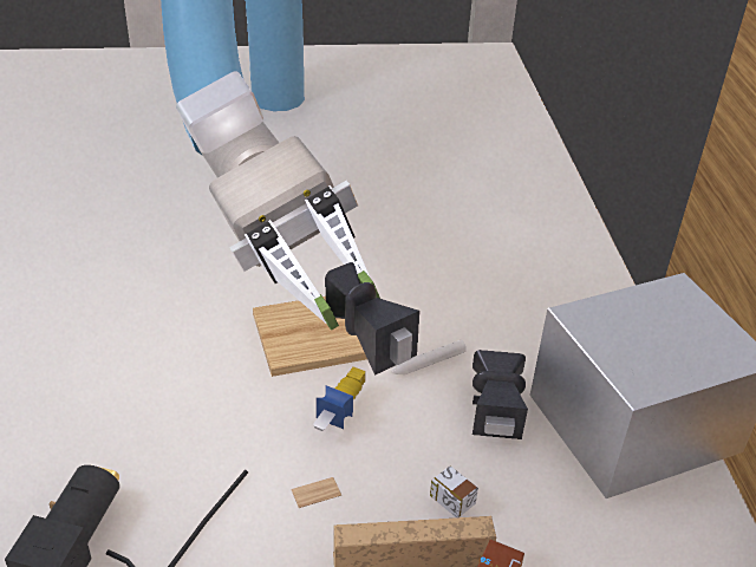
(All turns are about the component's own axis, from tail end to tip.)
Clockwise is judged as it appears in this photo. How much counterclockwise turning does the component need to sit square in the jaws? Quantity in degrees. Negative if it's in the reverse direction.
20
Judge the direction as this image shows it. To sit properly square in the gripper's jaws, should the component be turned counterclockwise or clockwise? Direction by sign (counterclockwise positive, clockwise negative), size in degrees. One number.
20
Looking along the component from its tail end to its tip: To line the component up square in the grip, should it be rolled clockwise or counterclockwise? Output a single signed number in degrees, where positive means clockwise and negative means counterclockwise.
20
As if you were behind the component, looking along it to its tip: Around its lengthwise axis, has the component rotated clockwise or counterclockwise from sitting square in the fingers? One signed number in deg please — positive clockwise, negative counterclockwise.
-20
